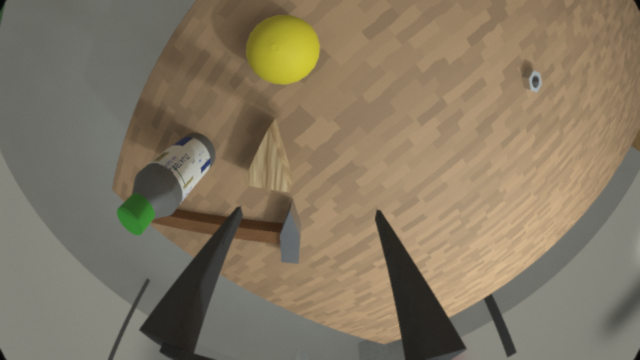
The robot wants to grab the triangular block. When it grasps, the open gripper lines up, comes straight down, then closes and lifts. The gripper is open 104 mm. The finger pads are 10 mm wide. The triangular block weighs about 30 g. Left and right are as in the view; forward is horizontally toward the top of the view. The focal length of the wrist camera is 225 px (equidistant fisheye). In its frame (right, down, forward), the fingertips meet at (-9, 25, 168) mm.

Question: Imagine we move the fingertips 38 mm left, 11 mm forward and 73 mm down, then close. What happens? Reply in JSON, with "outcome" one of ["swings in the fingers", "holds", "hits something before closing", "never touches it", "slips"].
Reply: {"outcome": "holds"}
